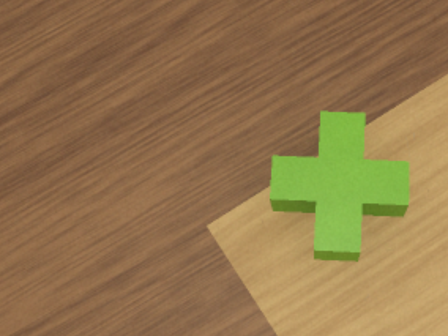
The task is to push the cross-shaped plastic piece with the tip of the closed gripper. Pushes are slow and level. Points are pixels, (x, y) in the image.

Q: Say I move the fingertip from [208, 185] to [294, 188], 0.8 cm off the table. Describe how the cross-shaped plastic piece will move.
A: It slides along with almost no turn.
